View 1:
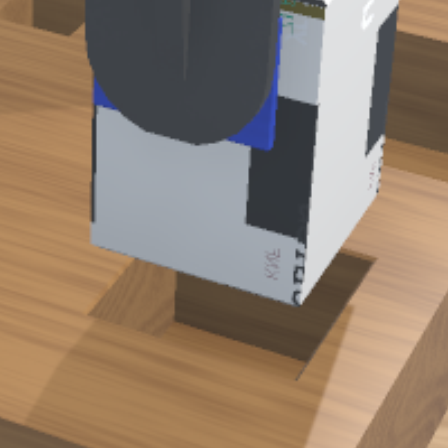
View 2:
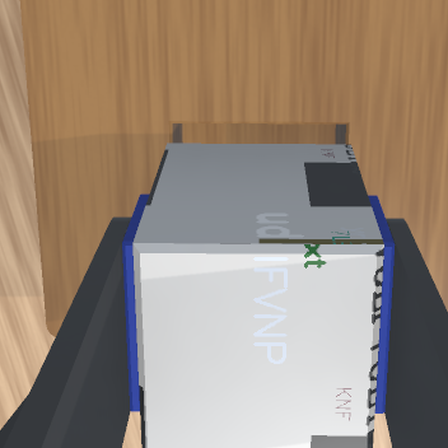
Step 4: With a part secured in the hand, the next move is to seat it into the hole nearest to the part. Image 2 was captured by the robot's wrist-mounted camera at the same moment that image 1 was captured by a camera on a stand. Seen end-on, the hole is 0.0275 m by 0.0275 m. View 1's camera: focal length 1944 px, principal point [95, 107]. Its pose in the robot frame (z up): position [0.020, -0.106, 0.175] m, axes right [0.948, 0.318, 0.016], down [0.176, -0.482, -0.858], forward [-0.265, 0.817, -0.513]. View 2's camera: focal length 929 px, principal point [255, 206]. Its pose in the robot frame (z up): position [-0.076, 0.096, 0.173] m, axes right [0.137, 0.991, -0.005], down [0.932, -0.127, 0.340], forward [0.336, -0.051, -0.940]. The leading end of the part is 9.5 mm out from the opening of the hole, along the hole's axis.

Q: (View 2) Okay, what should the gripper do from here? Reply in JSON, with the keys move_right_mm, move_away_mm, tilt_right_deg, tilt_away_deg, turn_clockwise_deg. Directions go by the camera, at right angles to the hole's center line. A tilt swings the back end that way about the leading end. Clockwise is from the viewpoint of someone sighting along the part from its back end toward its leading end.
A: {"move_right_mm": 0.0, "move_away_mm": 0.0, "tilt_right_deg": 0, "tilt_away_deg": 0, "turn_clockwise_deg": 0}
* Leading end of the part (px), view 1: [237, 222]
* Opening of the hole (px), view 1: [233, 285]
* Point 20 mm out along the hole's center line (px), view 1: [241, 150]
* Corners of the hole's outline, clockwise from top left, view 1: [179, 203], [373, 258], [294, 378], [86, 312]
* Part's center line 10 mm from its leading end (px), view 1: [241, 154]
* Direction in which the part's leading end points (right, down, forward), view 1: [-0.02, 0.86, 0.51]
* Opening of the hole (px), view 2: [258, 206]
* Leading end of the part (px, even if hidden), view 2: [258, 227]
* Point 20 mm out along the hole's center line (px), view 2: [258, 254]
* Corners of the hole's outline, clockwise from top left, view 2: [171, 124], [346, 124], [340, 284], [176, 283]
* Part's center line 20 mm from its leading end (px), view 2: [258, 282]
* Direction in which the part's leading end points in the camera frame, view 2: [0.00, -0.34, 0.94]
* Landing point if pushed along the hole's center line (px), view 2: [258, 206]
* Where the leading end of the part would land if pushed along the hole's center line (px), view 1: [233, 285]
